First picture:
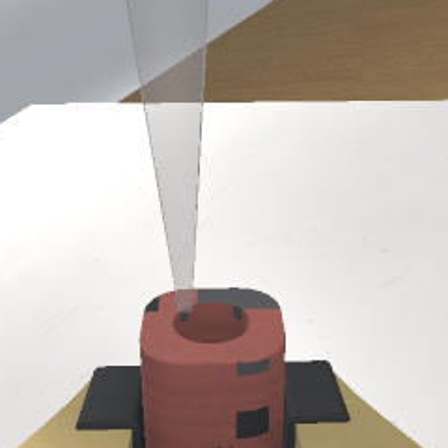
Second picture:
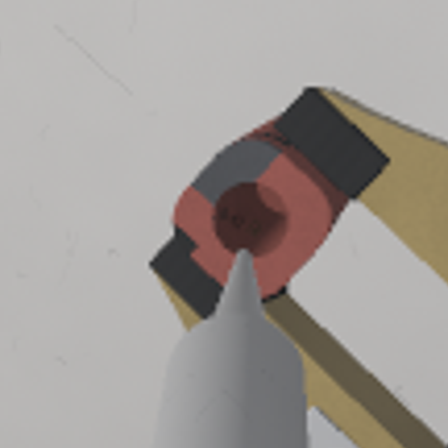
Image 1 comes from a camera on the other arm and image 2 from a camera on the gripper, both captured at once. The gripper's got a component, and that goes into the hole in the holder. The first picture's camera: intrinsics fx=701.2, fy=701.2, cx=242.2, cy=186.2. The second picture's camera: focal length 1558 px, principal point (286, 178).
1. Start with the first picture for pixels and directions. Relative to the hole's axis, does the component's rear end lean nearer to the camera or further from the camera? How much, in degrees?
10° nearer
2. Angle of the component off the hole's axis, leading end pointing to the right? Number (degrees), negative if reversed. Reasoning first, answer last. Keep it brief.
Leading end at (185, 308)
30 mm back along its center line: (171, 77)
If it were straight, that would be at (177, 62)
The difference has a component of 4.8 px to the left
At about 9.76 px/mm, that's 4.8 / 9.76 = 0.5 mm
Its rear end leans asin(0.5 / 30) = 1° that way, so its leading end points to the right
Answer: 1
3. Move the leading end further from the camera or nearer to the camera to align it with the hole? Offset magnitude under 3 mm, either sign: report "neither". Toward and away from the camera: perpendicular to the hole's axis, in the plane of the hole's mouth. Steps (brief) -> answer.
Leading end at (185, 308), hole at (211, 321)
Gap along the axis ≈ 3.4 mm
Pushed straight in, it lands at (186, 332)
Its miss has a component of 10.0 px nearer to the camera
Scale that way ≈ 4.34 px/mm
Offset = 10.0 / 4.34 = 2.3 mm
Answer: neither
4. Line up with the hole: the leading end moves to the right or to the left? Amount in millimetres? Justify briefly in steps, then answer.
Leading end at (185, 308), hole at (211, 321)
Gap along the axis ≈ 3.4 mm
Pushed straight in, it lands at (186, 332)
Its miss has a component of 25.8 px to the left
Scale that way ≈ 8.02 px/mm
Offset = 25.8 / 8.02 = 3.2 mm
Answer: 3.2 mm right
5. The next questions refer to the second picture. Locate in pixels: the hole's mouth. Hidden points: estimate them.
(250, 220)
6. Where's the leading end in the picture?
(244, 255)
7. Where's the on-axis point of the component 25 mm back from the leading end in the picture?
(239, 320)
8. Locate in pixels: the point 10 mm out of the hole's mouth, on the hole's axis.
(238, 231)
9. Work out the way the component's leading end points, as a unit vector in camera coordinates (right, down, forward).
[-0.01, -0.24, 0.97]
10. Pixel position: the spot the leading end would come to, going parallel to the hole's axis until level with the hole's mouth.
(248, 250)
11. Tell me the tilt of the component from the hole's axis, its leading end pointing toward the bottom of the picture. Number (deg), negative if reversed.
-7
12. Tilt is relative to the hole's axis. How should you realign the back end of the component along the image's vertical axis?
Tilt it up
